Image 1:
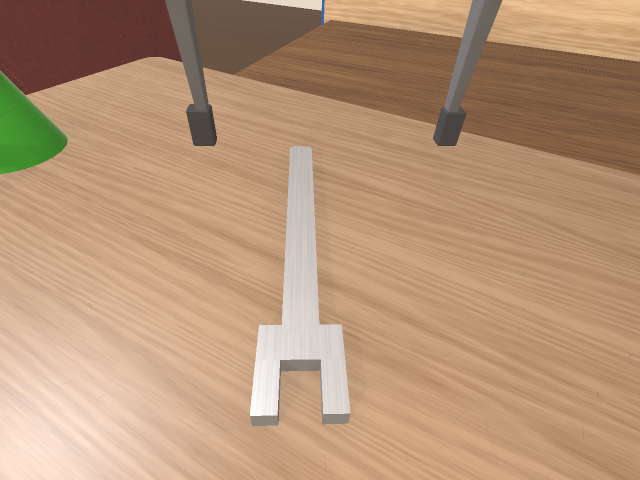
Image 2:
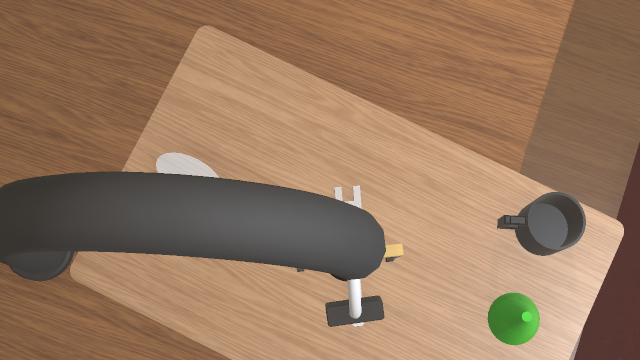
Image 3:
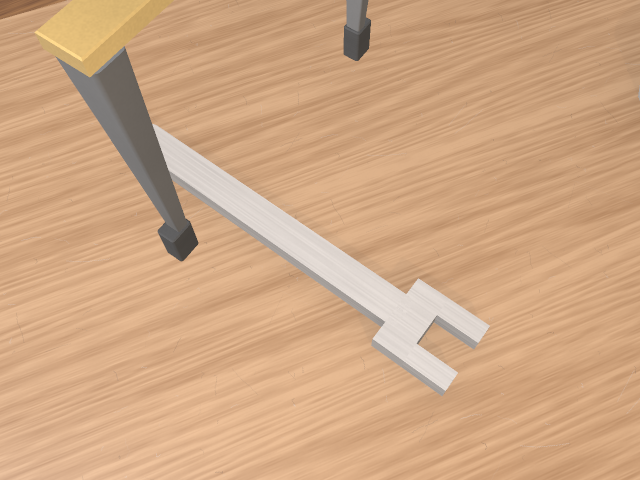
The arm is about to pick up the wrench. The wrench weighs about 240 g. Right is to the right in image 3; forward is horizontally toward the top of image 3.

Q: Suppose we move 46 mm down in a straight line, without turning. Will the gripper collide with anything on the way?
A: No.
